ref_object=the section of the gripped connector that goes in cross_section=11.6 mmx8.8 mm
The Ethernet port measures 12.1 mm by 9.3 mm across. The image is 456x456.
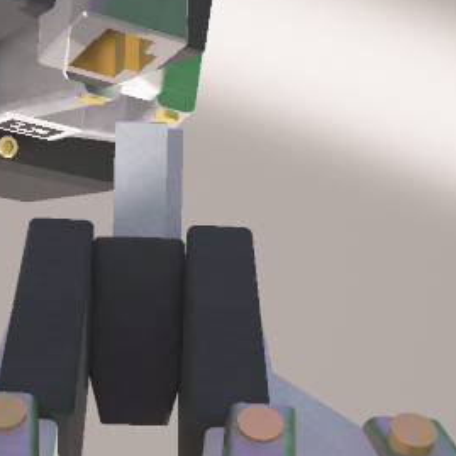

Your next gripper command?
Swing the gripped connector's rear end 12.0° nearer to the camera, pivoting on its tip. Twist it 27.1° clockwise, as seen from its rear end. Shift the gripped connector 4.4 mm to the left and 0.7 mm nearer to the camera. Then guide it straight in.
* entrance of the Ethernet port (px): (110, 54)
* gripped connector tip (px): (141, 130)
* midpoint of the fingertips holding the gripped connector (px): (138, 285)
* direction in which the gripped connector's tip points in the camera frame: [0.02, -1.00, 0.06]
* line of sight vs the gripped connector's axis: 78.3°
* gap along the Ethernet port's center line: 10.6 mm
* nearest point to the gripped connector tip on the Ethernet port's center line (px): (107, 126)
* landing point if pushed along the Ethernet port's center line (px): (143, 58)
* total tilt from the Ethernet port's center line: 12.0°
